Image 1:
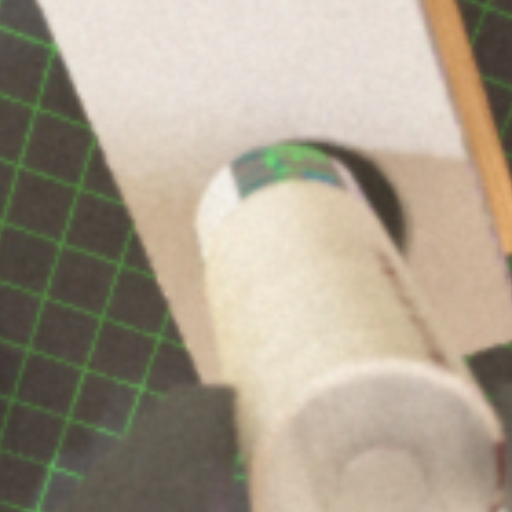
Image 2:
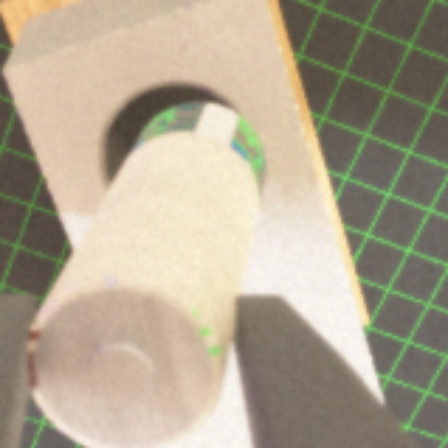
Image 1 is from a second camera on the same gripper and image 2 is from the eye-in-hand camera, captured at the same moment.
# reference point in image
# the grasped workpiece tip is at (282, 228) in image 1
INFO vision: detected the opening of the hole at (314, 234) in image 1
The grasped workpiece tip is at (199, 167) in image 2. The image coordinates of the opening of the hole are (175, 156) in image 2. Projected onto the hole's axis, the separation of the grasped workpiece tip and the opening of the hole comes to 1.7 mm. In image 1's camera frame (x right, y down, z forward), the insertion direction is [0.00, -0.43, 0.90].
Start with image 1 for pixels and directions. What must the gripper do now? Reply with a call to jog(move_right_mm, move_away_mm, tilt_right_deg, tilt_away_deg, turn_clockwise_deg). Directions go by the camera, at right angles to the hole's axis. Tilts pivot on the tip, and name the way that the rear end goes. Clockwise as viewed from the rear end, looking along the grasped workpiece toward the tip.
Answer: jog(3.9, 0.7, -9, 2, 0)

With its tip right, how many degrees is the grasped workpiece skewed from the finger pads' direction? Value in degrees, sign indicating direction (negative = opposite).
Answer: -9

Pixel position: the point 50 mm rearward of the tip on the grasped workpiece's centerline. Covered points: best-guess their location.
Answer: (344, 387)

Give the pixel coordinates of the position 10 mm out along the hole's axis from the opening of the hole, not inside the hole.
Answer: (311, 260)

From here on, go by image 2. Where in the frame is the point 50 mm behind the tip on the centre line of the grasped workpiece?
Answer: (151, 294)

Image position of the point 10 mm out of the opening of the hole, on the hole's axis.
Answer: (177, 175)

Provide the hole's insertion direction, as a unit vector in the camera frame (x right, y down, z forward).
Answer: [0.00, -0.43, 0.90]

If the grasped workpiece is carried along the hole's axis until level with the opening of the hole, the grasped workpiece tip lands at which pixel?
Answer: (198, 164)

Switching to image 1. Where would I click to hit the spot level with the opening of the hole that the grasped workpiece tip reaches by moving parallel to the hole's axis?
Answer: (283, 224)

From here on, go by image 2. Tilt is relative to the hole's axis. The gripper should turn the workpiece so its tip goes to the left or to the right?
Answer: So the tip goes to the left.

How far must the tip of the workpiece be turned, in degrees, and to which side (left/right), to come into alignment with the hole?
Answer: 9 degrees, left
